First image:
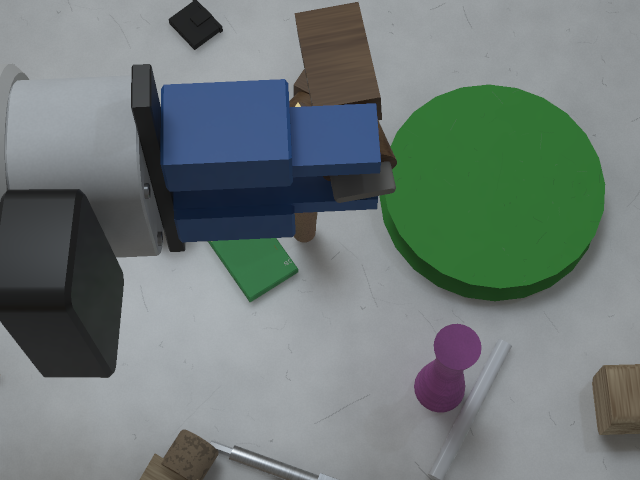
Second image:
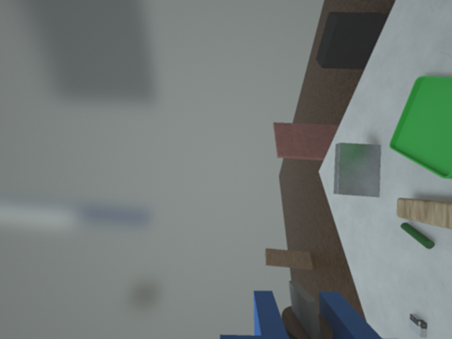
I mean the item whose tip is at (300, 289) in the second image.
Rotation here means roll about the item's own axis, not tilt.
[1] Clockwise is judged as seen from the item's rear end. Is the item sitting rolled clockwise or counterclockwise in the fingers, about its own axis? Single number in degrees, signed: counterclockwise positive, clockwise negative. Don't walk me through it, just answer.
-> -4
